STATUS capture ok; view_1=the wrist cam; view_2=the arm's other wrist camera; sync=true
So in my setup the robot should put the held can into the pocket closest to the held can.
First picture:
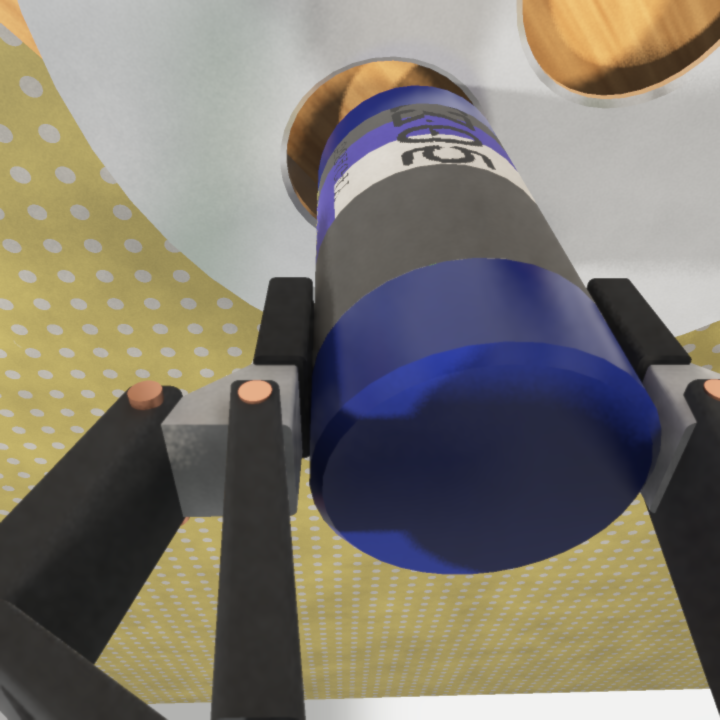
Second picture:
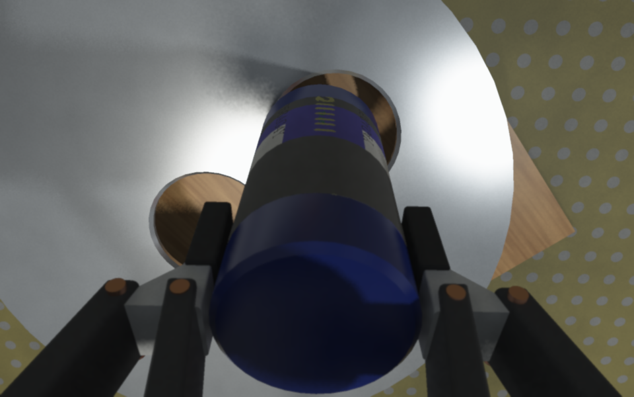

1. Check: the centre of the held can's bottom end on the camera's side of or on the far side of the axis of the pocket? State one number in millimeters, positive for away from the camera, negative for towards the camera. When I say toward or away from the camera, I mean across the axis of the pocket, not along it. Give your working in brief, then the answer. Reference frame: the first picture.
The first picture: leading end at (409, 179), pocket at (386, 165)
The second picture: leading end at (320, 140), pocket at (334, 138)
Let g be the gap along the axis, d the offset away from the first picture's camera, and s the offset to the right in the first picture
s ≈ 6.2 mm
In the first picture it looks 4.5 mm out along the axis: 0.52 g + 0.85 d - 0.03 s = 4.5
In the second picture it looks 0.0 mm out along the axis: 0.28 g - 0.96 d + 0.03 s = 0.0
Solving: g = 5.9 mm, d = 1.9 mm
Final answer: 1.9

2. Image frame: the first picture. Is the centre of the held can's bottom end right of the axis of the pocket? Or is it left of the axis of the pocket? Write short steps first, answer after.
Leading end at (409, 179), pocket at (386, 165)
Gap along the axis ≈ 6.0 mm
Pushed straight in, it lands at (407, 168)
Its miss has a component of 21.3 px right
Scale that way ≈ 3.43 px/mm
Offset = 21.3 / 3.43 = 6.2 mm
Final answer: Right

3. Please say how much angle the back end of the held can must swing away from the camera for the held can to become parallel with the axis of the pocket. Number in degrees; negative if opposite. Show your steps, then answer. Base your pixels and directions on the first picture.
Leading end at (409, 179)
50 mm back along its center line: (432, 272)
If it were straight, that would be at (427, 298)
The difference has a component of 23.6 px towards the camera
At about 3.25 px/mm, that's 23.6 / 3.25 = 7.3 mm
Its back end leans asin(7.3 / 50) = 8° that way, so its leading end points away from the camera
Final answer: 8

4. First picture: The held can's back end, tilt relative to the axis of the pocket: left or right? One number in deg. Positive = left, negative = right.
-2
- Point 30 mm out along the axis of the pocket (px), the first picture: (392, 228)
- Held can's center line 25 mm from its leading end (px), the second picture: (319, 167)
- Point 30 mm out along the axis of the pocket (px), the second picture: (336, 159)
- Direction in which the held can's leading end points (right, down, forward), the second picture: [0.02, -0.53, 0.85]
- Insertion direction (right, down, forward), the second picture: [0.00, -0.40, 0.92]
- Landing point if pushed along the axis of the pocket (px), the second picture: (320, 136)

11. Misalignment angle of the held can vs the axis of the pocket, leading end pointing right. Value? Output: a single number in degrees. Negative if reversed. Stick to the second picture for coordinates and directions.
1
